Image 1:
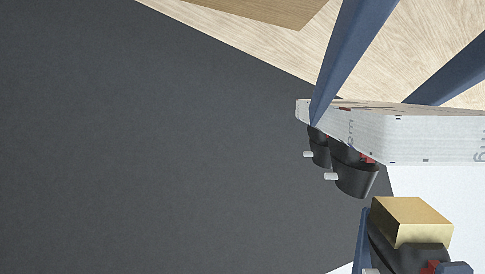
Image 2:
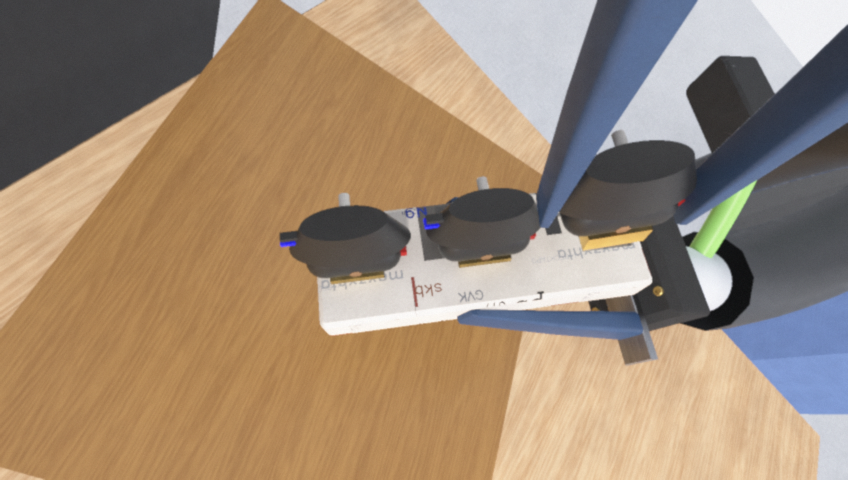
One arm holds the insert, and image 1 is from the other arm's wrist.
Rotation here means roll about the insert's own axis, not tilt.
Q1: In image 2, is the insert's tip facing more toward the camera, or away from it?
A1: Away

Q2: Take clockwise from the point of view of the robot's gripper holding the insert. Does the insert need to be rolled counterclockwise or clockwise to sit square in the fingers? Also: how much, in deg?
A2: 6° clockwise

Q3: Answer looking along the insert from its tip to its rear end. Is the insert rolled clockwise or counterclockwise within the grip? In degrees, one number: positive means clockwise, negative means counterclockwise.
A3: +6
